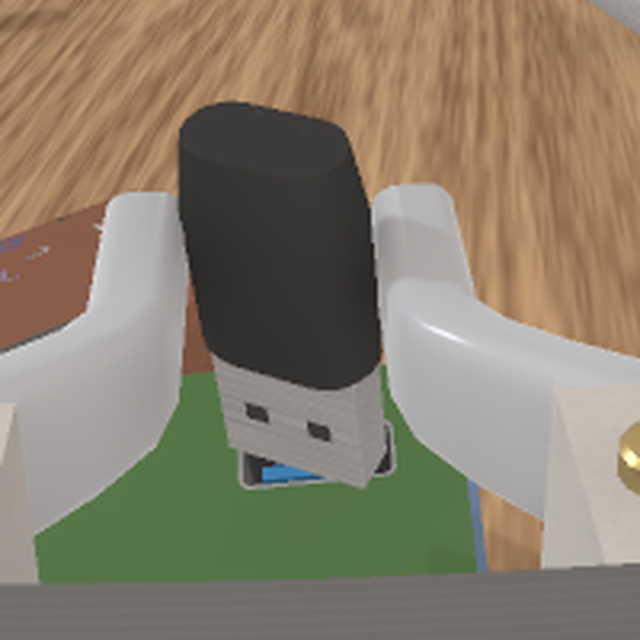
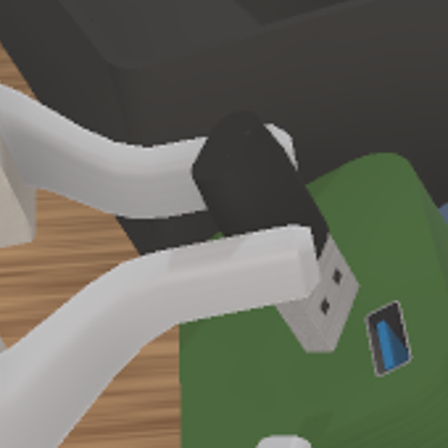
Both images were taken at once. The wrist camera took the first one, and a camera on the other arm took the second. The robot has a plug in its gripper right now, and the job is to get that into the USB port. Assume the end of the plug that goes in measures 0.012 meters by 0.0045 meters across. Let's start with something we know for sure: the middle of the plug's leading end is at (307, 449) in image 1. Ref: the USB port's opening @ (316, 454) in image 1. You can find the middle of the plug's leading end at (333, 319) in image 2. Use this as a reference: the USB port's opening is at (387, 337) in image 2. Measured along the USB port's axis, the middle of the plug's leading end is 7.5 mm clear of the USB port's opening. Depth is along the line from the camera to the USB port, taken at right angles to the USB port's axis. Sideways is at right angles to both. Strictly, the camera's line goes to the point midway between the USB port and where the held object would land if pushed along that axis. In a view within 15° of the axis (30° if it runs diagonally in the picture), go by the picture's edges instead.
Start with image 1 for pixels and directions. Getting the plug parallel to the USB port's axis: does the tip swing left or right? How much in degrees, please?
Right, 3°
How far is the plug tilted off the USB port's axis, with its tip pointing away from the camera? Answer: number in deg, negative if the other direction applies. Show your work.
If it were straight, the plug would be seen about 35° from end-on
It's seen about 41° from end-on
Its rear end leans 41 - 35 = 6° away from the camera, so its tip points toward the camera
Answer: -6
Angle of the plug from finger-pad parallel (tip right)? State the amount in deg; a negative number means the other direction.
5
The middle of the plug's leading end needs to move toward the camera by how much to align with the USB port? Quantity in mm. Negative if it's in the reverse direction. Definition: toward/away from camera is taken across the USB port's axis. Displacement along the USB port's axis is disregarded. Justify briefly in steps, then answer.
Image 1: tip at (307, 449), USB port at (316, 454)
Image 2: tip at (333, 319), USB port at (387, 337)
Let g be the gap along the axis, d the offset away from image 1's camera, and s the offset to the right in image 1
s ≈ -0.6 mm
In image 1 it looks 0.5 mm out along the axis: 0.57 g + 0.82 d = 0.5
In image 2 it looks 6.6 mm out along the axis: 0.77 g - 0.1 d - 0.63 s = 6.6
Solving: g = 7.5 mm, d = -4.6 mm
Answer: -4.6
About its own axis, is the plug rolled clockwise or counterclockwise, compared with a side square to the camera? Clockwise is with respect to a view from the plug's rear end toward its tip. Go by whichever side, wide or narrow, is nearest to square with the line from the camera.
Clockwise
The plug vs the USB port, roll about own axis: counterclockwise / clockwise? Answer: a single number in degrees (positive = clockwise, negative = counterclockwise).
27
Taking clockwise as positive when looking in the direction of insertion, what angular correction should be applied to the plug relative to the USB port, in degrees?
-27°
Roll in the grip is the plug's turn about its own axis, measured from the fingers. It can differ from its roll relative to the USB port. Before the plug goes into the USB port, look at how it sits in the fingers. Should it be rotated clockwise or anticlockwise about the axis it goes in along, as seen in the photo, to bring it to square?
It should be rotated anticlockwise.
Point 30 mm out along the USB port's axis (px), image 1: (266, 215)
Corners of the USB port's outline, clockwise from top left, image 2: (366, 316), (397, 301), (410, 360), (377, 376)
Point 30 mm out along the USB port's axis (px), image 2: (275, 188)
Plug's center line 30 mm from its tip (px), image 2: (231, 155)
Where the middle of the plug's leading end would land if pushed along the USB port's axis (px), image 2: (359, 351)
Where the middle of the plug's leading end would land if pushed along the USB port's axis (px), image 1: (318, 500)
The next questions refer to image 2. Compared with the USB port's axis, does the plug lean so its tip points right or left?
Left
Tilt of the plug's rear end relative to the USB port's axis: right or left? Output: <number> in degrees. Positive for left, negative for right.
-5
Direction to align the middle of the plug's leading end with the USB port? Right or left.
Right
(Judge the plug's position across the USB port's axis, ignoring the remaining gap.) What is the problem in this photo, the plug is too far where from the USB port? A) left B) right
A
